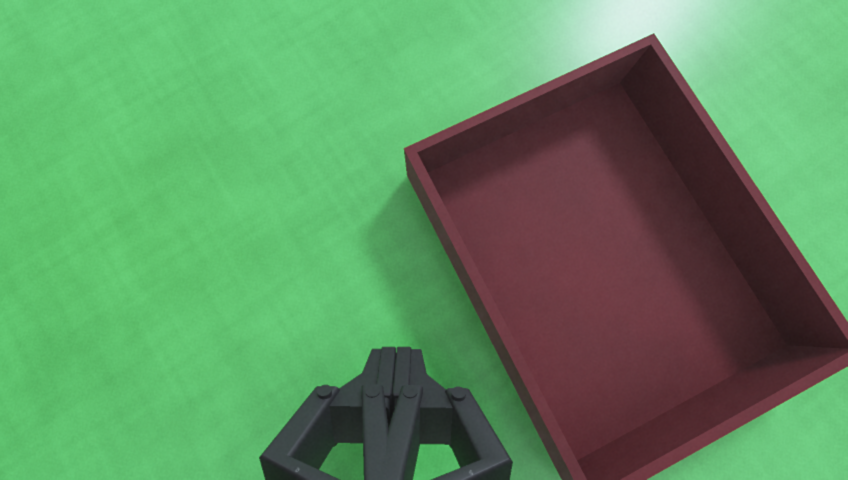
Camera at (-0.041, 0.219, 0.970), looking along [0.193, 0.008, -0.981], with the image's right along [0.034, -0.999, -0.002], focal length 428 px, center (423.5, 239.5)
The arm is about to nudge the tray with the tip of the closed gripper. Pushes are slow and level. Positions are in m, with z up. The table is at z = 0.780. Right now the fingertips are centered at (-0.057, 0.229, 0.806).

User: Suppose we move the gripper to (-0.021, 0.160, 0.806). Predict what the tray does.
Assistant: It slides along with almost no turn.

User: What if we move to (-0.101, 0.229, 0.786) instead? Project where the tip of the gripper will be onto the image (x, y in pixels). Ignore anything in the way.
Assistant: (395, 476)

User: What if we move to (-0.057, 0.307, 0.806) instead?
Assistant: (185, 359)

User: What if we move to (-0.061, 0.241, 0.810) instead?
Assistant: (361, 379)

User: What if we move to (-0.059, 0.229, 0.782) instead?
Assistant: (400, 366)
